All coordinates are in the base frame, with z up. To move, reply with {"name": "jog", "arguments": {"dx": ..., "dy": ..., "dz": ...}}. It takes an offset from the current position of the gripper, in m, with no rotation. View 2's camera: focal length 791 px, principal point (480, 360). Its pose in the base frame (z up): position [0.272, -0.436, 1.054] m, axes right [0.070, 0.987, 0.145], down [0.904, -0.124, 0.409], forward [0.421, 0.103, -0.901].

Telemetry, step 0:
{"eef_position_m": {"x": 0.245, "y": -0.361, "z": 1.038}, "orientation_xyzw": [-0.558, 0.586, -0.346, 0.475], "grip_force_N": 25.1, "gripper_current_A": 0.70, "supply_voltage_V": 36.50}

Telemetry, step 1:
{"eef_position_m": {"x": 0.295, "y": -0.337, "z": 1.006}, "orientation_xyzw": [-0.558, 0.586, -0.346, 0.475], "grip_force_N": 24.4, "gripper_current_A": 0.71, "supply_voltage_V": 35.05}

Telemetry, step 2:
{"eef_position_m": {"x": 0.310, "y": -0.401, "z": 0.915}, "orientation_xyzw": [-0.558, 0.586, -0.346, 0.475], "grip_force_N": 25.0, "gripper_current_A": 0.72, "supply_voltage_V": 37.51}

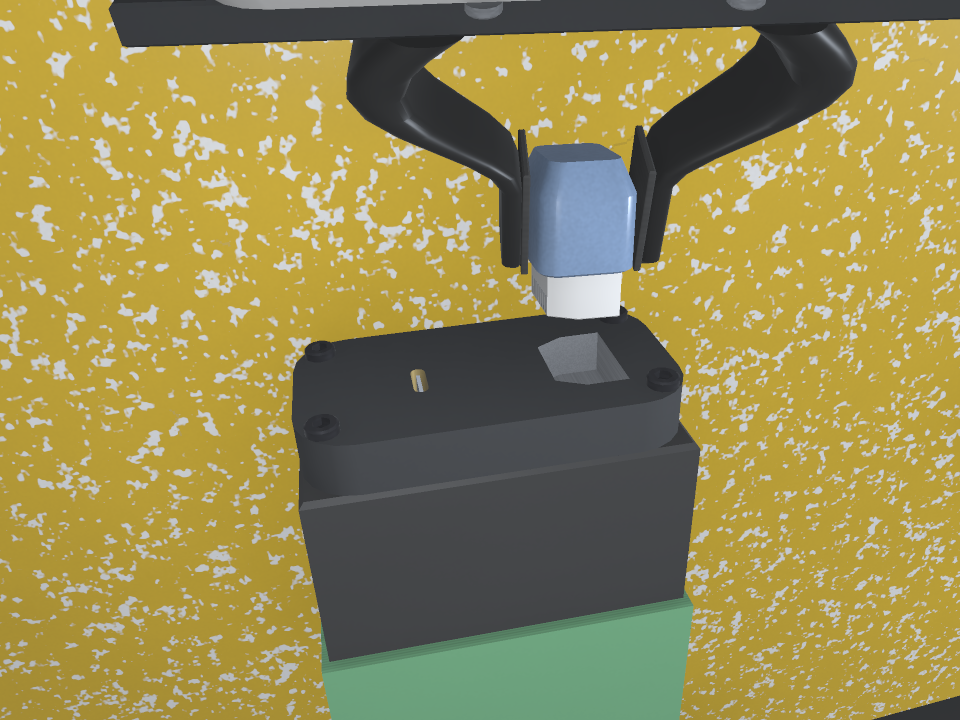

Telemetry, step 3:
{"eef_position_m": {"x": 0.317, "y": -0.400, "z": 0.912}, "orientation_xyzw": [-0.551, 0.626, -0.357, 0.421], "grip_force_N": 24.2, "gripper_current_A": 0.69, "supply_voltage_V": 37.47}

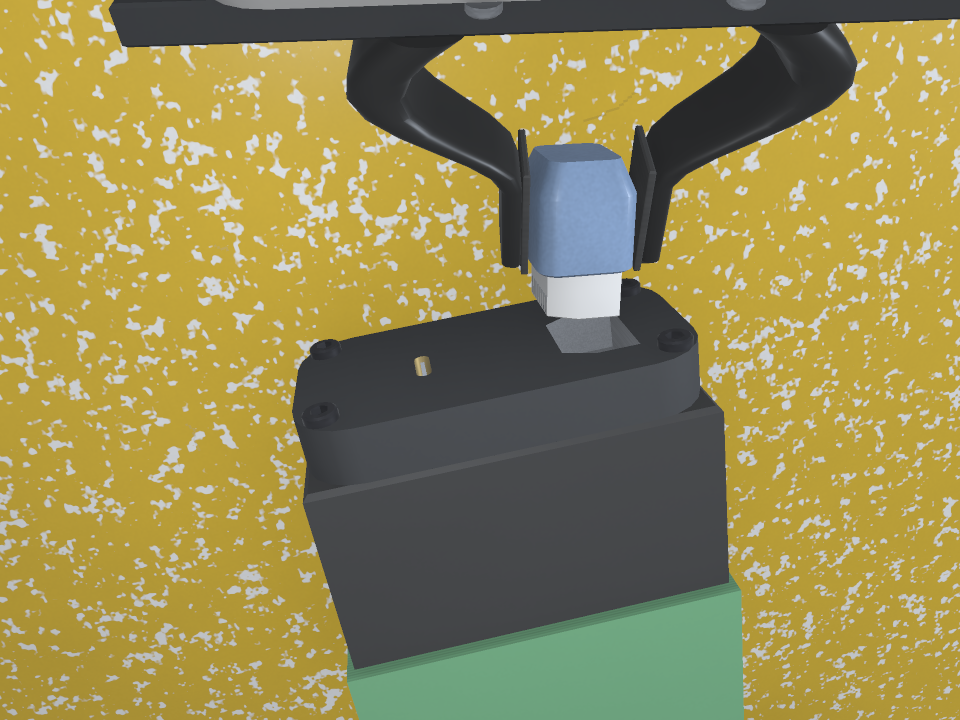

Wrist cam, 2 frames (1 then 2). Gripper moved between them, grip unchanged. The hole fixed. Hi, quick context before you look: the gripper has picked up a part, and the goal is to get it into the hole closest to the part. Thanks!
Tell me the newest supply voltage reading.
37.47 V
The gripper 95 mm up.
{"name": "jog", "arguments": {"dx": 0.000, "dy": 0.000, "dz": 0.095}}
